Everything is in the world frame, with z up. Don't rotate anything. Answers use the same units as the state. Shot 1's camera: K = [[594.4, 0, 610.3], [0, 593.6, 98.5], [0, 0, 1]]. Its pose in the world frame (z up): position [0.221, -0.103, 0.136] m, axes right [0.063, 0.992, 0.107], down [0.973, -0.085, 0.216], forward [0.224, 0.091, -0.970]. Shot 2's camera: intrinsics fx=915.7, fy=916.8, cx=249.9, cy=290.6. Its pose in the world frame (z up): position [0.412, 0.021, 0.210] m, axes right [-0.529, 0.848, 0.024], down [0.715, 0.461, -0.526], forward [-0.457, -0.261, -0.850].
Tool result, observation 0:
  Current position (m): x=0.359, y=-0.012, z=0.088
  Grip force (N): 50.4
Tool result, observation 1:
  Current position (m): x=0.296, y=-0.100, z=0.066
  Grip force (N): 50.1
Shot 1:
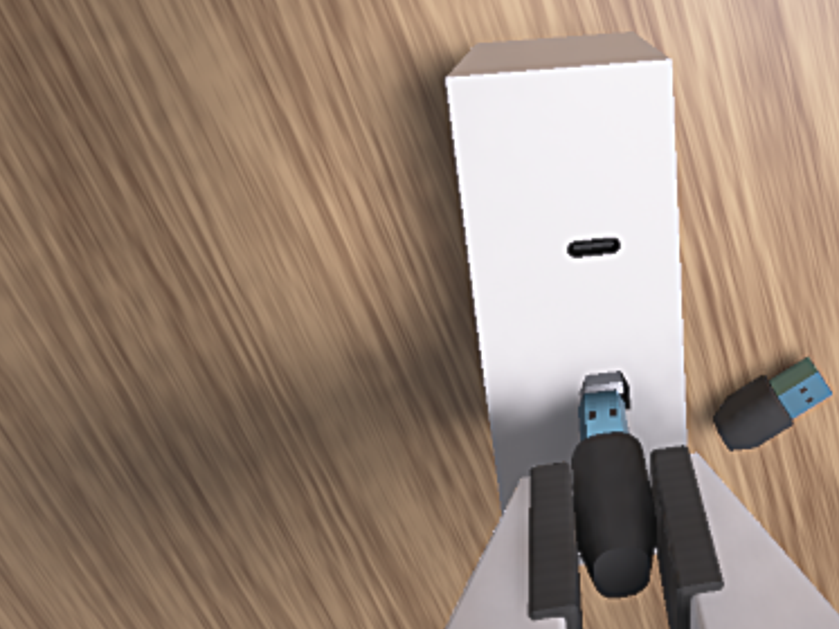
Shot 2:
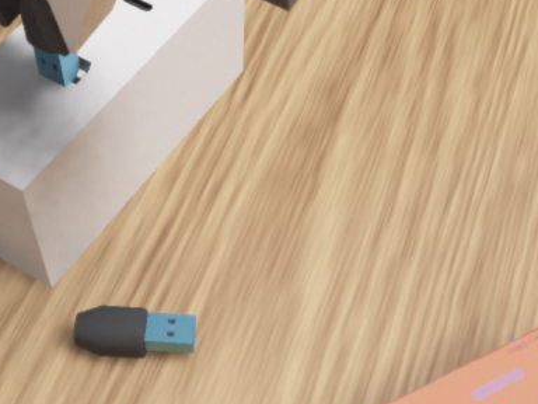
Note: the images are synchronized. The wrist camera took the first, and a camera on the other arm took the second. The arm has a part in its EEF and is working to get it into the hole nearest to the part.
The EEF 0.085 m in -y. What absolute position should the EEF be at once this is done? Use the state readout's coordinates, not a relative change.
x=0.296, y=-0.185, z=0.066

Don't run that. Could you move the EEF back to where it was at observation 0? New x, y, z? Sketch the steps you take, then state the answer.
Now at x=0.296, y=-0.100, z=0.066
Move by x=0.063, y=0.088, z=0.022
x: 0.296 + 0.063 = 0.359
y: -0.100 + 0.088 = -0.012
z: 0.066 + 0.022 = 0.088
Final answer: x=0.359, y=-0.012, z=0.088

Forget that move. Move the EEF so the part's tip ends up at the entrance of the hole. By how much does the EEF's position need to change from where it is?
x=-0.003, y=0.001, z=0.000
